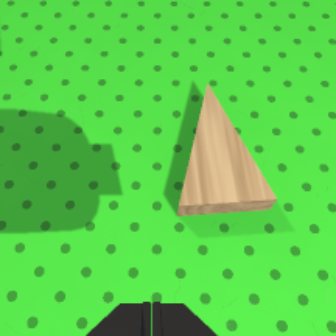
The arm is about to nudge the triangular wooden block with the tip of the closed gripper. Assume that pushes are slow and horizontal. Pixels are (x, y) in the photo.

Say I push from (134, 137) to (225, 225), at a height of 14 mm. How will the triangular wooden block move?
It slides, and turns counterclockwise by about 40° (seen from above).
